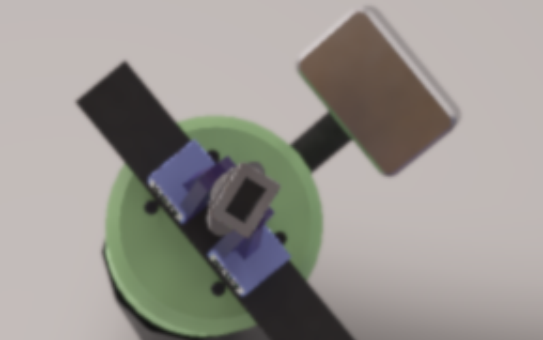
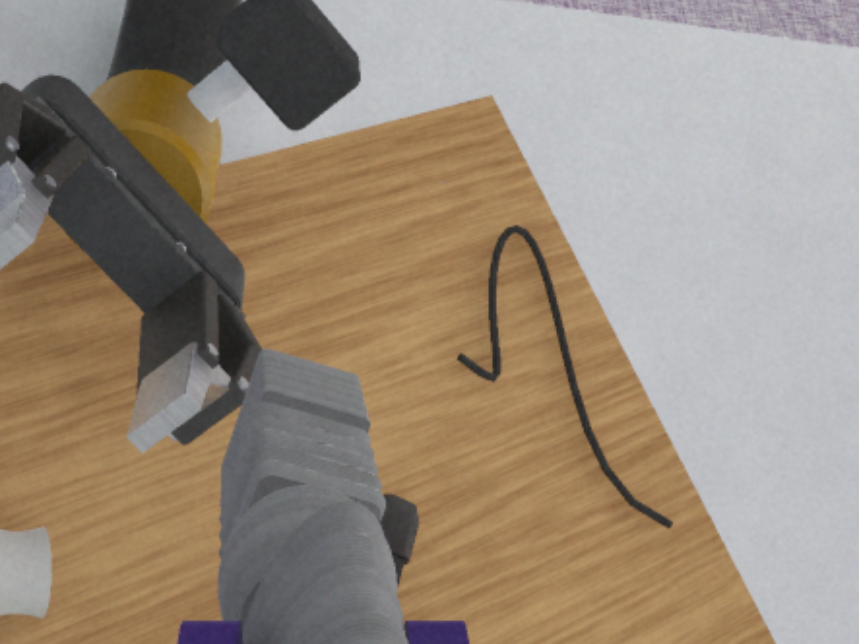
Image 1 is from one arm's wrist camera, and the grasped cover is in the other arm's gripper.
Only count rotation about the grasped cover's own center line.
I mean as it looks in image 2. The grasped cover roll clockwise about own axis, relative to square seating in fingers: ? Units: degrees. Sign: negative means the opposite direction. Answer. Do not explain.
18

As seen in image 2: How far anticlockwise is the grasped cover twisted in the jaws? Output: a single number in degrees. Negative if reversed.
-18

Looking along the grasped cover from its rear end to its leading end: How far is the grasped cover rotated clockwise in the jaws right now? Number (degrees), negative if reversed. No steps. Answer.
18
